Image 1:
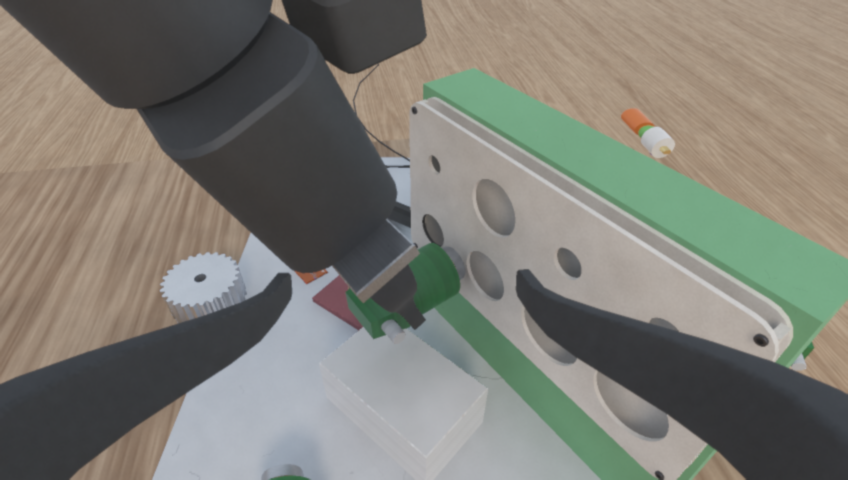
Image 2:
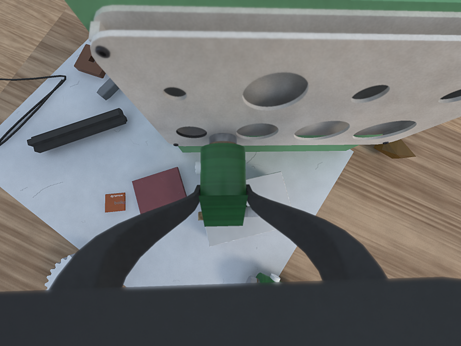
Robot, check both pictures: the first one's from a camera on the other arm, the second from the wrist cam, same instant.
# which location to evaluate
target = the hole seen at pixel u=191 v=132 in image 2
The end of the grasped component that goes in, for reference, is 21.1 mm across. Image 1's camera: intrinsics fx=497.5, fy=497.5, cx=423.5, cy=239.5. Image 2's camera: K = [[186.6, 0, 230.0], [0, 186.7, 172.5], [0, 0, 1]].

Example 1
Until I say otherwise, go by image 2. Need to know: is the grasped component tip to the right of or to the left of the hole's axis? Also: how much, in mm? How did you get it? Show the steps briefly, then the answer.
Tip at (222, 137), hole at (191, 132)
Gap along the axis ≈ 0.5 mm
Pushed straight in, it lands at (222, 136)
Its miss has a component of 31.0 px to the right
Scale that way ≈ 1.38 px/mm
Offset = 31.0 / 1.38 = 22.5 mm
Answer: 22.5 mm right
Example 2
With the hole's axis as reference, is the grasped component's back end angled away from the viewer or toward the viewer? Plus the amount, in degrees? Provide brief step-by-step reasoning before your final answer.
If it were straight, the grasped component would be seen about 69° from end-on
It's seen about 72° from end-on
Its back end leans 72 - 69 = 3° away from the viewer, so its tip points toward the viewer
Answer: 3° away
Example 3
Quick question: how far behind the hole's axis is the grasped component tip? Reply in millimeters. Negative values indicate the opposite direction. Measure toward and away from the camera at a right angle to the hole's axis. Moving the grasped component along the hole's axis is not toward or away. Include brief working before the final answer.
Image 2: tip at (222, 137), hole at (191, 132)
Image 1: tip at (454, 262), hole at (432, 230)
Let g be the gap along the axis, d the offset away from image 2's camera, and s the offset to the right in image 2
s ≈ 22.4 mm
In image 2 it looks 2.3 mm out along the axis: 0.93 g + 0.37 d - 0.03 s = 2.3
In image 1 it looks 21.9 mm across the axis (down is positive): 0.61 d + 0.79 s = 21.9
Solving: g = 0.5 mm, d = 6.9 mm
Answer: 6.9
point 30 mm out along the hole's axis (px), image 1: (390, 250)
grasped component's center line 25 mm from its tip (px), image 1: (419, 281)
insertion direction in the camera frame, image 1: [0.81, -0.39, 0.44]
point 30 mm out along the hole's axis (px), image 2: (191, 174)
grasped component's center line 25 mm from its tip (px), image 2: (223, 170)
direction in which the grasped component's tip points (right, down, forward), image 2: [-0.02, -0.99, 0.13]
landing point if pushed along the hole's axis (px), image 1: (455, 261)
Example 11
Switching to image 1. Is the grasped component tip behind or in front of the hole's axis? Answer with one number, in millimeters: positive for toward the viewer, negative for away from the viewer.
7.4
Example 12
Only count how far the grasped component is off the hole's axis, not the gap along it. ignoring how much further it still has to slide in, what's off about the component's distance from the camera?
it's too close
